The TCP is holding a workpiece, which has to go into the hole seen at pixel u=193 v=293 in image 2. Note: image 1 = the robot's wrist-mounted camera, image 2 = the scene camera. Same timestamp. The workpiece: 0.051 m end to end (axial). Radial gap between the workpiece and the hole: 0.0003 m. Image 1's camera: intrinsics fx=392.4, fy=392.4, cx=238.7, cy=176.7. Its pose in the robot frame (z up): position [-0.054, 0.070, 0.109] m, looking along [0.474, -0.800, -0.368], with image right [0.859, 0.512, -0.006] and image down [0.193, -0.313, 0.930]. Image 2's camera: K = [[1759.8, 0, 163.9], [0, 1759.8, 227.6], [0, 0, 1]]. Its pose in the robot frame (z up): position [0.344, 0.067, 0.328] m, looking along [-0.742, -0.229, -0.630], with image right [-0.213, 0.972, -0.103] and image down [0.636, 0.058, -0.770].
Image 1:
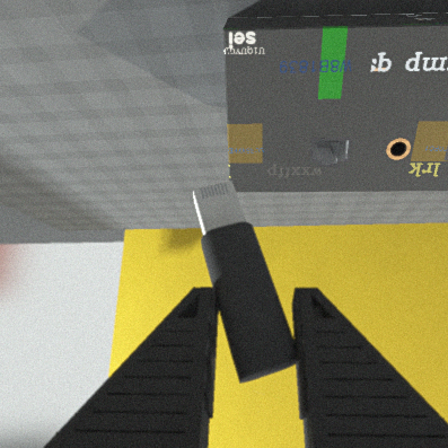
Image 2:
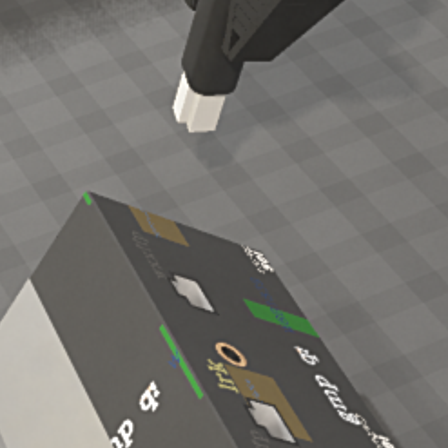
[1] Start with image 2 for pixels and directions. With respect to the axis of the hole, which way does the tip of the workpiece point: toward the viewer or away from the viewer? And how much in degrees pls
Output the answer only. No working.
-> 32 degrees away
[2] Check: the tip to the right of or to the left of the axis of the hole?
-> Left
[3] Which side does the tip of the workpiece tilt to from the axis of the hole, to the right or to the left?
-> Right
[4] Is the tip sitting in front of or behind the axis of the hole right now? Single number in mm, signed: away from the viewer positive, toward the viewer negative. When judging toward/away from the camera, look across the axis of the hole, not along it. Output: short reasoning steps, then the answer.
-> Image 2: tip at (196,114), hole at (193,293)
Image 1: tip at (212,190), hole at (330,149)
Let g be the gap along the axis, d the offset away from image 2's camera, and s the offset to the right in image 2
s ≈ -24.1 mm
In image 2 it looks 37.4 mm out along the axis: 0.93 g + 0.36 d + 0.01 s = 37.4
In image 1 it looks -2.3 mm out along the axis: 0.45 g - 0.79 d - 0.41 s = -2.3
Solving: g = 28.3 mm, d = 31.5 mm
Answer: +31.5
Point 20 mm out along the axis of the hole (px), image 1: (341,176)
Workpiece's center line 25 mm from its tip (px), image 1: (237,268)
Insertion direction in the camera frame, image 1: [0.03, -0.47, 0.88]
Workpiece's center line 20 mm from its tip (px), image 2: (212,60)
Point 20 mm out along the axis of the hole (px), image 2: (238,228)
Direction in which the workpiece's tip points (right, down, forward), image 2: [-0.19, 0.60, 0.78]
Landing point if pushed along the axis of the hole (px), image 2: (138,202)
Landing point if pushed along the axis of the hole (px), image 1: (219,150)
